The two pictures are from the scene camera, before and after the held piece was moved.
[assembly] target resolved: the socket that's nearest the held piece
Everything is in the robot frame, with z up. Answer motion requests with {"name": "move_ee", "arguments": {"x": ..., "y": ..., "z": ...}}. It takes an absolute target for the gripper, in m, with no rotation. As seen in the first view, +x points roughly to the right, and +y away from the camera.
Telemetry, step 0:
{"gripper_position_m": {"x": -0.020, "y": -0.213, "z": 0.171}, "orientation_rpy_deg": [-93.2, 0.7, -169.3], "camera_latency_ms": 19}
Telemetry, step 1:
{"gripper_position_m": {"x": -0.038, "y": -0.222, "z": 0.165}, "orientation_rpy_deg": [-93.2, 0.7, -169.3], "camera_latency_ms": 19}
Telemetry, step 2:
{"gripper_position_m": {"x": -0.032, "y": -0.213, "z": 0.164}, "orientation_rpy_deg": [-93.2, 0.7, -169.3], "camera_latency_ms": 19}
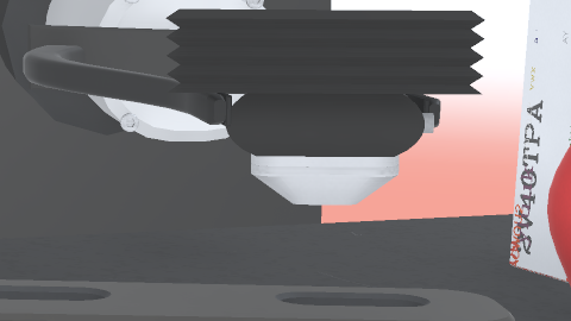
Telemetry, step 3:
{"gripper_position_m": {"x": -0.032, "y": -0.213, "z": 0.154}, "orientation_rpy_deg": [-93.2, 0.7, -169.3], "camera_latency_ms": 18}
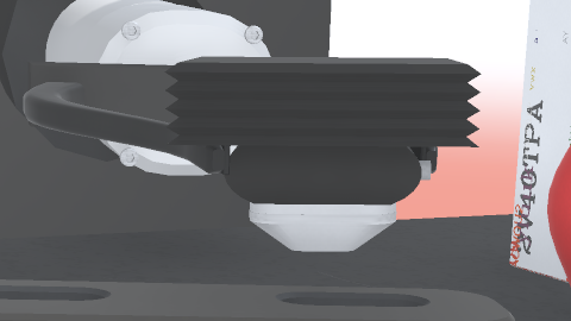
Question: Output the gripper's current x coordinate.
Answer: -0.032

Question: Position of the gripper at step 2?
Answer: {"x": -0.032, "y": -0.213, "z": 0.164}

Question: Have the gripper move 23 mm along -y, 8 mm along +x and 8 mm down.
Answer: {"name": "move_ee", "arguments": {"x": -0.024, "y": -0.236, "z": 0.146}}
